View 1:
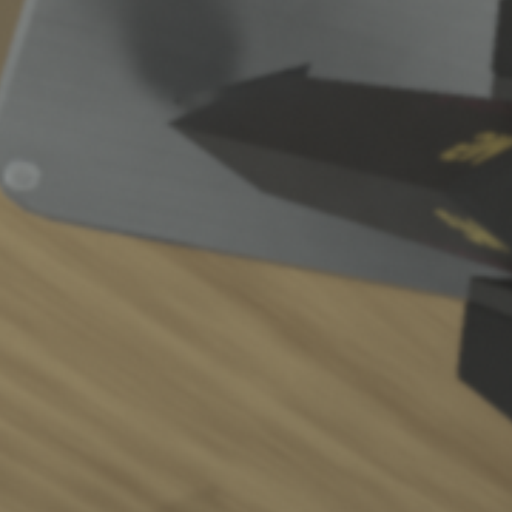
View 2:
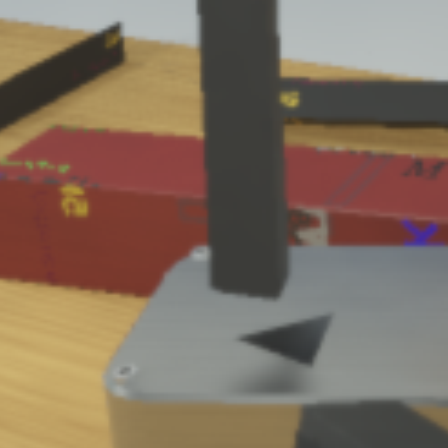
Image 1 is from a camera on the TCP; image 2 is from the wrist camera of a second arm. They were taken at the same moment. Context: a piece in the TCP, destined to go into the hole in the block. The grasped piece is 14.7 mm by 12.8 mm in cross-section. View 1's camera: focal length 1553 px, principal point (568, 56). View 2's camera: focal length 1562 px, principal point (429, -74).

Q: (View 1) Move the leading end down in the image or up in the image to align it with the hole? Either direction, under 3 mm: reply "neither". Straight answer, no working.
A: neither

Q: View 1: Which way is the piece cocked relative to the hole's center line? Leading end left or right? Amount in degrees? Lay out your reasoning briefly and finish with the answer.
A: Leading end at (233, 129)
50 mm back along its center line: (398, 166)
If it were straight, that would be at (367, 273)
The difference has a component of 37.8 px right
At about 10.29 px/mm, that's 37.8 / 10.29 = 3.7 mm
Its tail end leans asin(3.7 / 50) = 4° that way, so its leading end points left
Answer: 4° left

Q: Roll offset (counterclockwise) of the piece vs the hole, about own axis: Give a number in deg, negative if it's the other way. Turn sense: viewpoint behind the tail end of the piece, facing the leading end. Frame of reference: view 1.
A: 8

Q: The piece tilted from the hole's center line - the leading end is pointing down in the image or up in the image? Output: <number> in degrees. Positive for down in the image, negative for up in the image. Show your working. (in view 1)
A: Leading end at (233, 129)
50 mm back along its center line: (398, 166)
If it were straight, that would be at (367, 273)
The difference has a component of 96.7 px up in the image
At about 10.07 px/mm, that's 96.7 / 10.07 = 9.6 mm
Its tail end leans asin(9.6 / 50) = 11° that way, so its leading end points down in the image
Answer: 11

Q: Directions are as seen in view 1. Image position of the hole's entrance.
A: (251, 118)

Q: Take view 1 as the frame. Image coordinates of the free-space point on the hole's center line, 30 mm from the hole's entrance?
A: (322, 190)

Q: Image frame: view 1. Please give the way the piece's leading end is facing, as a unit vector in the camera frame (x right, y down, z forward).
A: [-0.50, -0.03, 0.87]

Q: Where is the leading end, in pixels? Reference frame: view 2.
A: (260, 291)

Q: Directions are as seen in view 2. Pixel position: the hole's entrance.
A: (293, 338)

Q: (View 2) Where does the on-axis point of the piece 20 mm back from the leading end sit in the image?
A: (255, 173)

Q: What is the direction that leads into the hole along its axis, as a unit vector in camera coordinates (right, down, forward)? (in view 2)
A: [0.07, 0.97, 0.24]

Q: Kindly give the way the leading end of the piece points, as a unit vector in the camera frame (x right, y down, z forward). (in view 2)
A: [0.04, 1.00, 0.04]

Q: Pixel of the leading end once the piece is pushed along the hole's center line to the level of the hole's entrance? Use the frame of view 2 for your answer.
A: (265, 338)

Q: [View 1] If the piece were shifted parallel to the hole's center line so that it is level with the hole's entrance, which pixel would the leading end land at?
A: (215, 110)
